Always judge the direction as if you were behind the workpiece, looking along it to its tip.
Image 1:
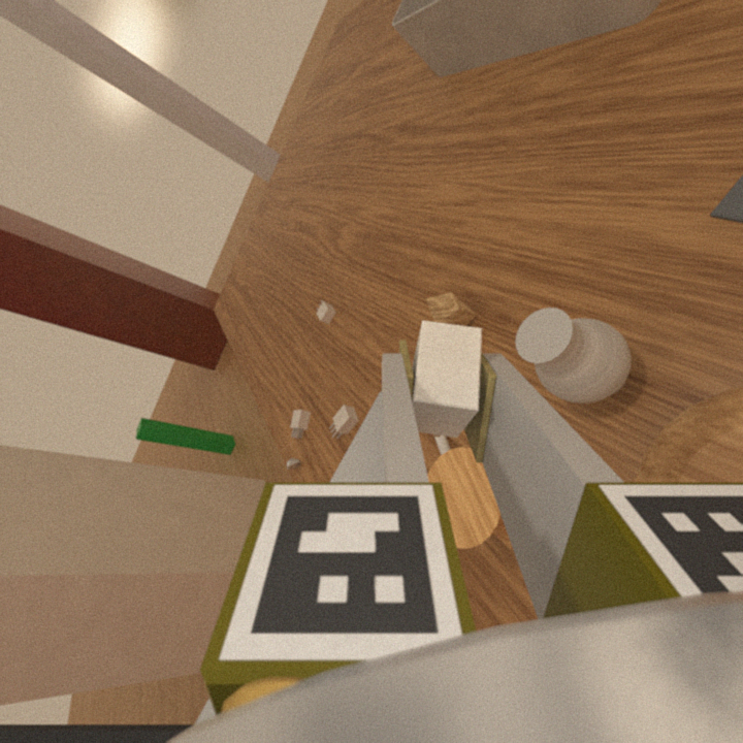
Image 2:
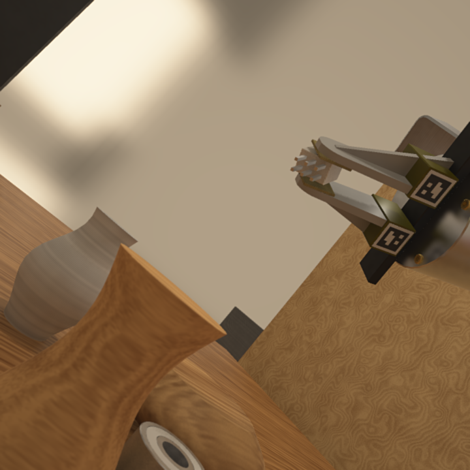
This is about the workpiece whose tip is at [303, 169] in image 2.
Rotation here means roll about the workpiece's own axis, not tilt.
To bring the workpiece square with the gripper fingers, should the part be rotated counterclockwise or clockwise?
Counterclockwise

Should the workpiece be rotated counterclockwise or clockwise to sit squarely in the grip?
Counterclockwise
